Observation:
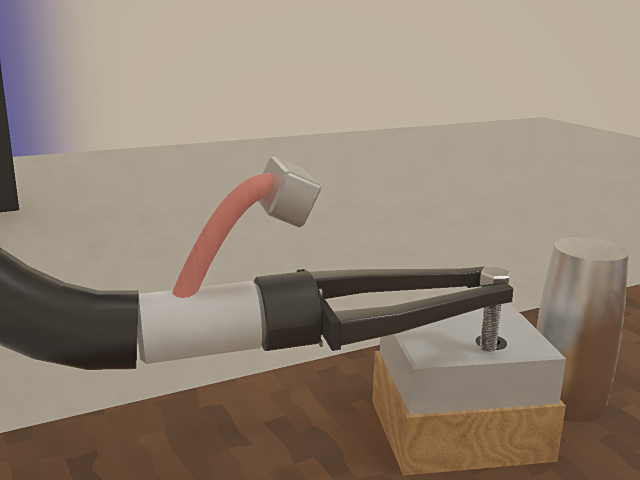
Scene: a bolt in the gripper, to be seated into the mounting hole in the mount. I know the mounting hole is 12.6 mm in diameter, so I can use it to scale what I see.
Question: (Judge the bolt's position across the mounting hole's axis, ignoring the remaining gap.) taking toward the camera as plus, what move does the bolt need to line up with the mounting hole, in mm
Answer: -13.1 mm
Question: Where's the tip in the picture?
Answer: [487, 349]
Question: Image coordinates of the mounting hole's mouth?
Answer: [491, 341]
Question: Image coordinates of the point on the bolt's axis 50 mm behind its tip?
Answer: [494, 283]
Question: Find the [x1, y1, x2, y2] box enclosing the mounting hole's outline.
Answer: [482, 337, 500, 345]
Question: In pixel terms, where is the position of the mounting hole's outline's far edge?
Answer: [491, 337]
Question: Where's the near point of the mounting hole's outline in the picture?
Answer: [490, 345]
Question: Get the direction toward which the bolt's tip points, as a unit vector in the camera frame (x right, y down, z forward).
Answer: [-0.02, 0.94, 0.33]
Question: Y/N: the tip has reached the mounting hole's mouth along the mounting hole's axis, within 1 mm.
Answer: Yes
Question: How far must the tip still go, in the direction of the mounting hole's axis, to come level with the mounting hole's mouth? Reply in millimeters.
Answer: 0.1 mm
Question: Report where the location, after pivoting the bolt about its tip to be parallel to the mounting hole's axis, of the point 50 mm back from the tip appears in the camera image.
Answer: [494, 283]
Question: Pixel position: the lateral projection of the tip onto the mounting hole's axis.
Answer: [491, 341]
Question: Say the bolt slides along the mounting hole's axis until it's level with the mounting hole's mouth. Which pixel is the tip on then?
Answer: [487, 349]
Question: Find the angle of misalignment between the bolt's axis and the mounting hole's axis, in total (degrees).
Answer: 0.0°
